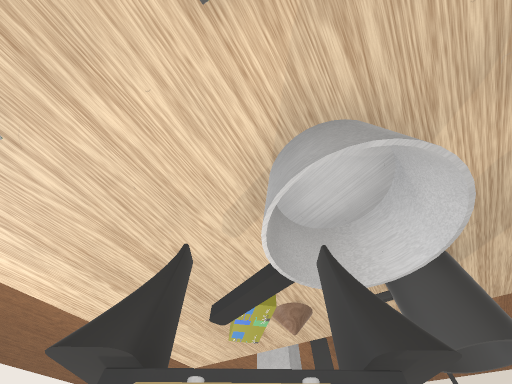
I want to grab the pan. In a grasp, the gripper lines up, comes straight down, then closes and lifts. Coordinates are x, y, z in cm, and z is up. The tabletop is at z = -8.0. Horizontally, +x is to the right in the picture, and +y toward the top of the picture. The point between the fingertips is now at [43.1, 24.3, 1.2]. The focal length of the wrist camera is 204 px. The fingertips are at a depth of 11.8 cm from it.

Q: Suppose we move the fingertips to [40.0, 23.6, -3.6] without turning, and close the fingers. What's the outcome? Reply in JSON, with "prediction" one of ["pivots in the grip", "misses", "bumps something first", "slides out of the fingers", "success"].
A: {"prediction": "bumps something first"}

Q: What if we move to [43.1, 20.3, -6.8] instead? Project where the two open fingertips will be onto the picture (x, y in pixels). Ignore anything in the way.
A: [219, 215] and [292, 216]

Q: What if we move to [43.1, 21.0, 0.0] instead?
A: [203, 270] and [306, 271]

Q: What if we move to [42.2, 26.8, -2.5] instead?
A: [186, 183] and [297, 184]

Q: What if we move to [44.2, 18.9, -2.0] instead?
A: [225, 265] and [311, 266]
